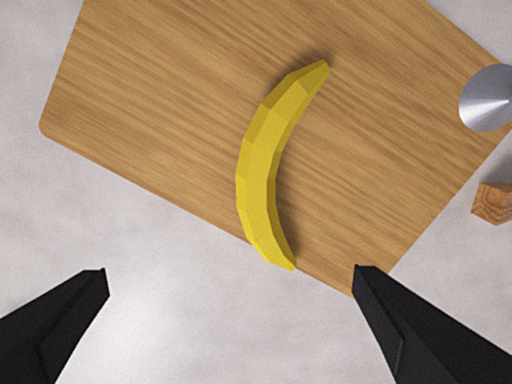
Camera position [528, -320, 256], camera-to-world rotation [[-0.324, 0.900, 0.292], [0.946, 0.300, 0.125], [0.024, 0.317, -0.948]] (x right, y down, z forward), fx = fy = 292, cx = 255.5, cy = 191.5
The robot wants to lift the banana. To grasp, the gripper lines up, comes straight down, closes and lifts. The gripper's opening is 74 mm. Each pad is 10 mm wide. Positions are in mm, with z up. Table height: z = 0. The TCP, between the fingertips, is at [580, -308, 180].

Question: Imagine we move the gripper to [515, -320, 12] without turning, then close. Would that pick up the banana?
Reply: No
